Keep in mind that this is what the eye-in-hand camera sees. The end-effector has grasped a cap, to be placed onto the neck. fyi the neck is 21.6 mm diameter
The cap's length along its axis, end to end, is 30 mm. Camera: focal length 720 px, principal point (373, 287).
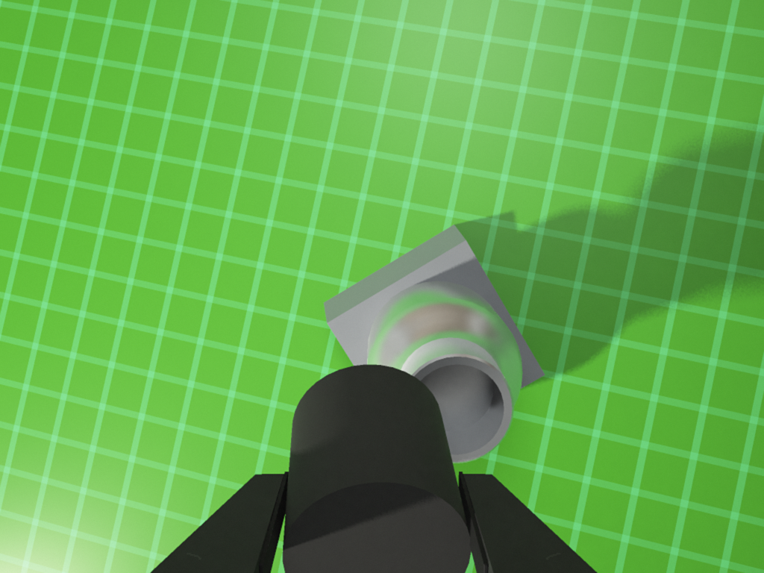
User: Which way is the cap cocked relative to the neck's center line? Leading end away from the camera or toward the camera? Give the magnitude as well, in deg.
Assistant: 16° toward
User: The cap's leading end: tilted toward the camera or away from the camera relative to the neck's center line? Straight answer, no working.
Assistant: Toward
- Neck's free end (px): (456, 410)
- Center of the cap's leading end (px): (367, 427)
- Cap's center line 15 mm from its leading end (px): (371, 484)
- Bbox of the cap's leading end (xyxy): [292, 363, 441, 485]
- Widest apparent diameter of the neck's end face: 111 px
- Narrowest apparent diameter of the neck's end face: 104 px
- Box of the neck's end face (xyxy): [401, 356, 511, 461]
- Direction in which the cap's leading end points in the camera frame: [-0.06, -0.44, 0.90]
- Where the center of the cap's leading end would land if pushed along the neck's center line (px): (367, 415)
